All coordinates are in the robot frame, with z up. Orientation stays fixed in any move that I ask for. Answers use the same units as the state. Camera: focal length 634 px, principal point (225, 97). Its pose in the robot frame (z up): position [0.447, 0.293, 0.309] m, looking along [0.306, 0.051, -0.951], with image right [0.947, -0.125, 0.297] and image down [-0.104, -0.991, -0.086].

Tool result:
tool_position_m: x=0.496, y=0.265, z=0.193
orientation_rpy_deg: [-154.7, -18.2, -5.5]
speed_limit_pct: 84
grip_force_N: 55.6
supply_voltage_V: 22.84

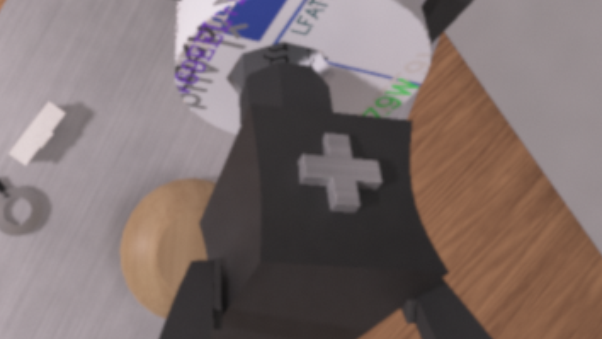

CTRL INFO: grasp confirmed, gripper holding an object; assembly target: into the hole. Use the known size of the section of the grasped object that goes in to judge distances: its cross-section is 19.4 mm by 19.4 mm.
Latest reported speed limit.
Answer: 84%
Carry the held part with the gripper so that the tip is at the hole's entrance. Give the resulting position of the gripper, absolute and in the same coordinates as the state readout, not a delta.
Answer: x=0.498, y=0.268, z=0.188
